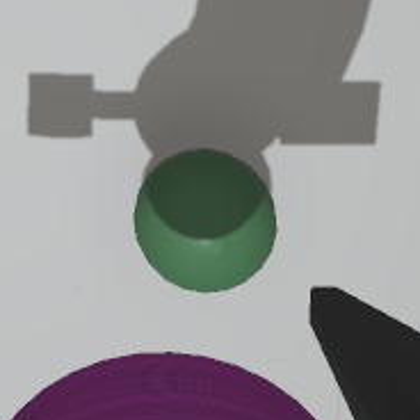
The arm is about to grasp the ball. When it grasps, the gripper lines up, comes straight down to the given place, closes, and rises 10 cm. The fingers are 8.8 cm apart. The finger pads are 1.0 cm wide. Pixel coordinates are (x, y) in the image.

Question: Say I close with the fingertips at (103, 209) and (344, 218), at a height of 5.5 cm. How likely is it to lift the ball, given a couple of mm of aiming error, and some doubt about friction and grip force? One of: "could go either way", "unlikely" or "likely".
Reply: unlikely
